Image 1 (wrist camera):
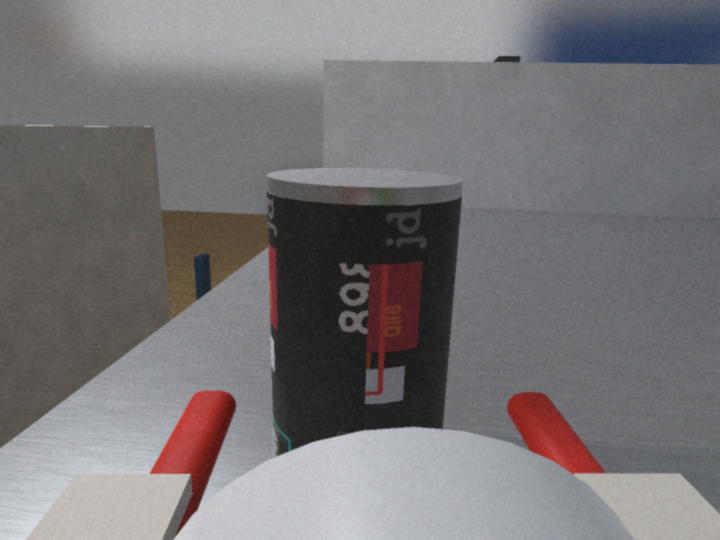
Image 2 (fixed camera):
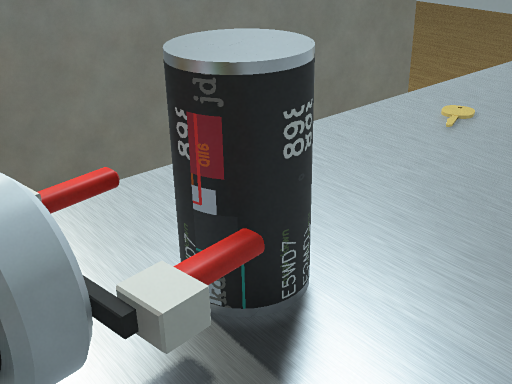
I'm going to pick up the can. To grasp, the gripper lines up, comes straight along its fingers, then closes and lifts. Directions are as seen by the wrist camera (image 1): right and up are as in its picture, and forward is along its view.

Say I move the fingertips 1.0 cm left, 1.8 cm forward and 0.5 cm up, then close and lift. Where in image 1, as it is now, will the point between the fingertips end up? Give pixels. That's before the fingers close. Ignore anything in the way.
(341, 371)

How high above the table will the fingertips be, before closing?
6.1 cm

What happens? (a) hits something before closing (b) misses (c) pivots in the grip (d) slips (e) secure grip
d

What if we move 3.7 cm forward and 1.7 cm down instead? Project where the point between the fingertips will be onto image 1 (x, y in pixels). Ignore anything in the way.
(370, 422)

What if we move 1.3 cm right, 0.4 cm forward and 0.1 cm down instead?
(417, 401)

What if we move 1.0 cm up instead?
(372, 368)

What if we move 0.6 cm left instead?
(351, 402)

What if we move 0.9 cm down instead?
(372, 433)

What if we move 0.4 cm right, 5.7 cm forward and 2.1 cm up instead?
(378, 313)

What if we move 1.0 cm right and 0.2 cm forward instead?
(405, 401)

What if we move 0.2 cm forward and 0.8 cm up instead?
(372, 372)
